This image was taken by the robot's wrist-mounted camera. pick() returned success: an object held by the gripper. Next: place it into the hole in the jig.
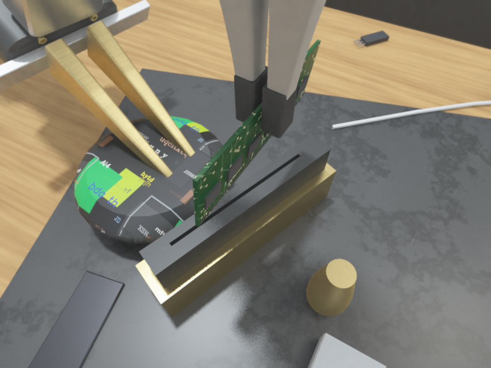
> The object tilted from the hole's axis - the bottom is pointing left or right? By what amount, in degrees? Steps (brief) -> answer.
Bottom at (256, 152)
10 mm back along its center line: (259, 137)
If it were straight, that would be at (257, 136)
The difference has a component of 2.6 px right
At about 2.39 px/mm, that's 2.6 / 2.39 = 1.1 mm
Its upper end leans asin(1.1 / 10) = 6° that way, so its bottom points left
Answer: Left, 6°
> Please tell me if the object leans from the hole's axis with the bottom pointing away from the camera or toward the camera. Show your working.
Bottom at (256, 152)
10 mm back along its center line: (259, 137)
If it were straight, that would be at (257, 136)
The difference has a component of 0.7 px toward the camera
At about 1.8 px/mm, that's 0.7 / 1.8 = 0.4 mm
Its upper end leans asin(0.4 / 10) = 2° that way, so its bottom points away from the camera
Answer: Away
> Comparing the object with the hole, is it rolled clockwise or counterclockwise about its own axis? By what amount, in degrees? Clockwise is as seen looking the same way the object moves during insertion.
Counterclockwise, 18°
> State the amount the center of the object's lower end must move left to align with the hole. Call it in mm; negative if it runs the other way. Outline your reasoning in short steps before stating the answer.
Bottom at (256, 152), hole at (240, 195)
Gap along the axis ≈ 36.9 mm
Pushed straight in, it lands at (255, 196)
Its miss has a component of 14.9 px right
Scale that way ≈ 1.88 px/mm
Offset = 14.9 / 1.88 = 7.9 mm
Answer: +7.9
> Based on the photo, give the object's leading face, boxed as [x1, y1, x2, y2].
[198, 98, 300, 223]
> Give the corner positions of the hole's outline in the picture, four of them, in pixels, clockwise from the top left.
(172, 241), (296, 155), (298, 157), (174, 244)
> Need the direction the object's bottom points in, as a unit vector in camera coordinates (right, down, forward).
[-0.11, 0.52, 0.85]
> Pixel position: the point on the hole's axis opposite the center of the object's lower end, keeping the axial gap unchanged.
(238, 151)
